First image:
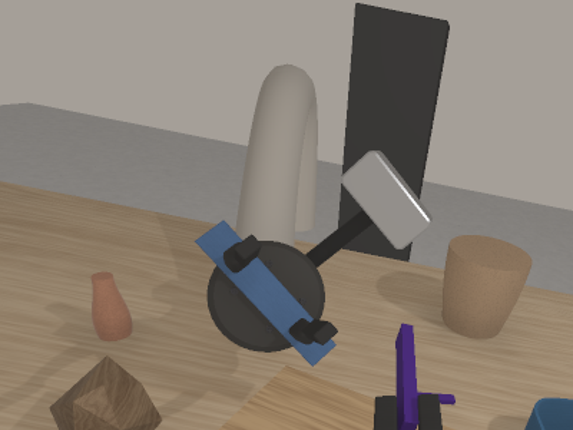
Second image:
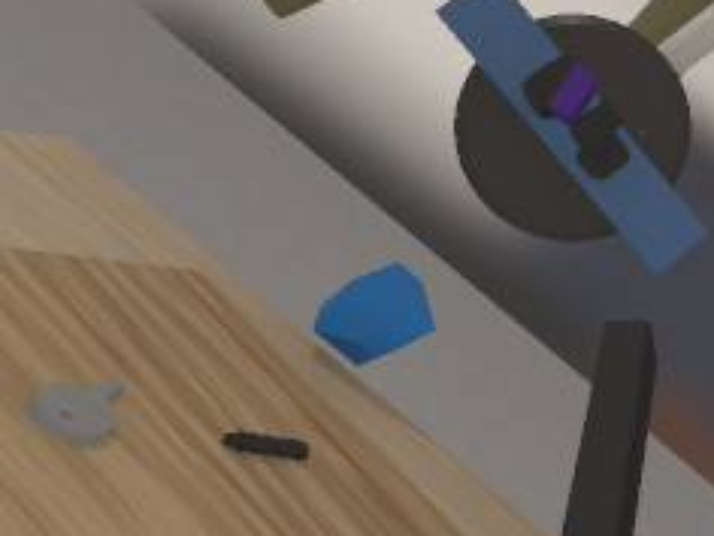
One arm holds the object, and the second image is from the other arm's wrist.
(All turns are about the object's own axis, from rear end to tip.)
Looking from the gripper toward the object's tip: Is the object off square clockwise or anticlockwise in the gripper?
Clockwise
